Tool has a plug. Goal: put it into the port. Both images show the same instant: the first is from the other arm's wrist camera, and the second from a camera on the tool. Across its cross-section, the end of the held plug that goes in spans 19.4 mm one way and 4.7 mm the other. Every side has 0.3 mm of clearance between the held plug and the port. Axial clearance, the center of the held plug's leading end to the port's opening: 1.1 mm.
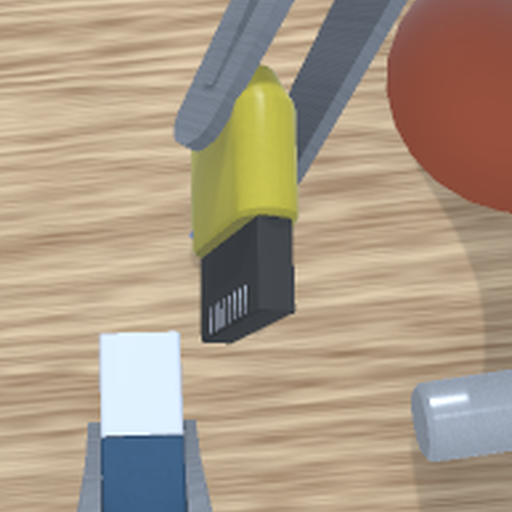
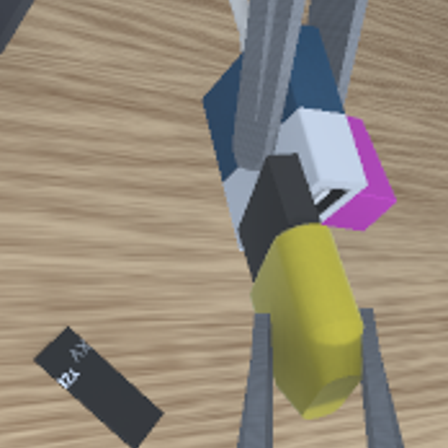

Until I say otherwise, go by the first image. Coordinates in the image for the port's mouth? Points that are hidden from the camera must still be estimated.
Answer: (140, 359)
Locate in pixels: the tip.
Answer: (245, 329)
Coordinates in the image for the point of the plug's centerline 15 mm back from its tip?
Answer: (242, 216)
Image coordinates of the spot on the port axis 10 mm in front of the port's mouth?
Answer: (138, 290)
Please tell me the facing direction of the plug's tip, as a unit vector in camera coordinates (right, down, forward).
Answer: [0.01, 0.98, -0.17]
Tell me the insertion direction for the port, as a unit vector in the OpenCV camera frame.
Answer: [0.04, 0.96, -0.26]
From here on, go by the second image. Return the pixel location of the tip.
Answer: (265, 192)
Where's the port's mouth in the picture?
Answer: (301, 218)
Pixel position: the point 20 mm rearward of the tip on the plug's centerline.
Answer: (304, 312)
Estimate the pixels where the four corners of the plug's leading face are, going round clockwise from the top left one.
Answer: (266, 154), (297, 151), (265, 225), (236, 228)
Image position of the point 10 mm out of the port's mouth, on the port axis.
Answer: (317, 274)
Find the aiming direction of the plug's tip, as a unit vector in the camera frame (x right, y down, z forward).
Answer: [-0.30, -0.84, 0.45]
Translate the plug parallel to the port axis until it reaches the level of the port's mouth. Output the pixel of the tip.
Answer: (263, 185)
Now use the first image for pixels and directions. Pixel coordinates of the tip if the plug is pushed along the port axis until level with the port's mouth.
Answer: (245, 337)
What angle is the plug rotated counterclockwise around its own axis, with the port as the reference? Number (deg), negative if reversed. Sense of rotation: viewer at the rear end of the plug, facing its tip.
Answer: 17
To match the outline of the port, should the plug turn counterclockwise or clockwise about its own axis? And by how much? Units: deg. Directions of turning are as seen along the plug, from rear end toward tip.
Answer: 17° clockwise
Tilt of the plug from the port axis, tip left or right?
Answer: Left
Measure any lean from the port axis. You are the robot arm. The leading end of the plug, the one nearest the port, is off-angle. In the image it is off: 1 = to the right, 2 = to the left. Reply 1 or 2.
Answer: 2
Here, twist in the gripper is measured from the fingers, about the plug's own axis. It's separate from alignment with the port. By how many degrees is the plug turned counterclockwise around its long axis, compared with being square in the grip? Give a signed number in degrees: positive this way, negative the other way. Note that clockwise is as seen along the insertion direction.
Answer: -18
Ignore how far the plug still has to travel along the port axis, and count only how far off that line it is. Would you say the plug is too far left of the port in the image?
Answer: No
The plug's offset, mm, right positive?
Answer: 13.9 mm
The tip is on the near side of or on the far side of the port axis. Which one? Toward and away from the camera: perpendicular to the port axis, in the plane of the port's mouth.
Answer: Near side
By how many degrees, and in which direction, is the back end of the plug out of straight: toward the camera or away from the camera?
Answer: 5°, toward the camera
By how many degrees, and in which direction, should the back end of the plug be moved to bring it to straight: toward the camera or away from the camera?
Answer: 5°, away from the camera
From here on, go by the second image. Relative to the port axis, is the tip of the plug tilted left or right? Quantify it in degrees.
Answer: 2° left
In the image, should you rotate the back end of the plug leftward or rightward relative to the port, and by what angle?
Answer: Leftward, 2°
